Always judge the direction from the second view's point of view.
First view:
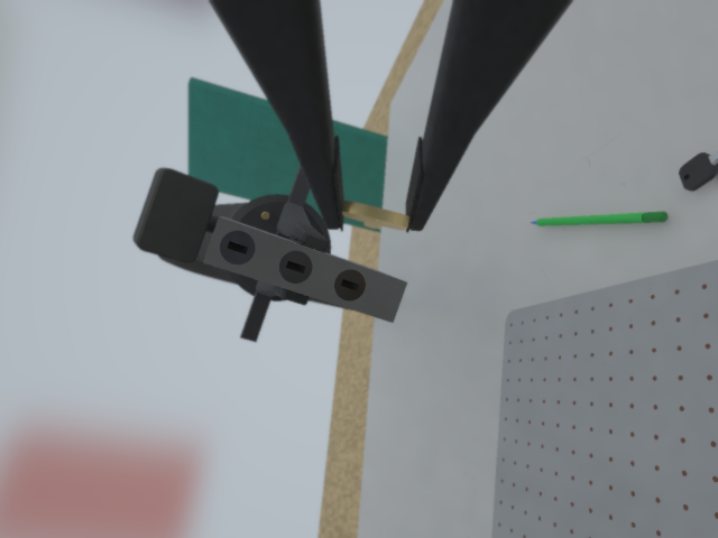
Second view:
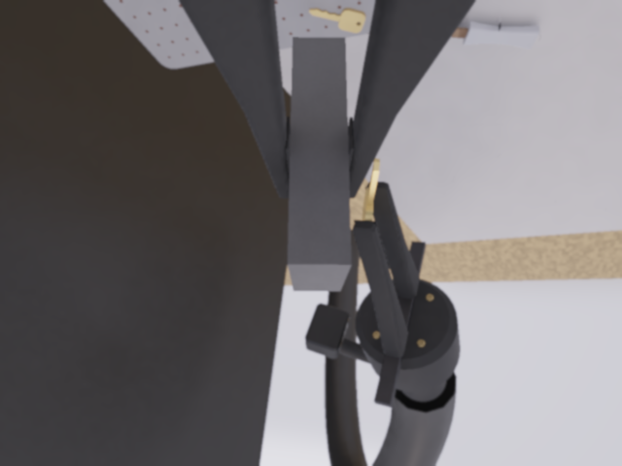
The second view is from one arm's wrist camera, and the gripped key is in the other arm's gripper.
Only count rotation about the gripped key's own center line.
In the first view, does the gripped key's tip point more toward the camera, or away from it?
away

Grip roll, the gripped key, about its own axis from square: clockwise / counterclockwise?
counterclockwise
